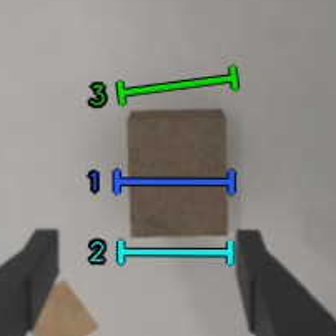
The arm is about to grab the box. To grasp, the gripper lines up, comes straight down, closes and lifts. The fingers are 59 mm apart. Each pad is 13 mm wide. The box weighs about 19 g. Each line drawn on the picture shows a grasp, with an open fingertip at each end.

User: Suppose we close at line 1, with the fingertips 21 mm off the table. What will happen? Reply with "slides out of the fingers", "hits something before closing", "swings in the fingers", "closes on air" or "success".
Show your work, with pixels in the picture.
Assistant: Open fingertips: (116, 181) and (231, 182)
Way in: clear.
The fingers overlap it by 4 mm from their tips.
Width at the pads: 49 mm
Once gripped, the pads press on it head-on.
Weight: about 19 g
Center of mass: (177, 170), 3 mm horizontally from the middle of where it's gripped
The pads can hold that.
Answer: success
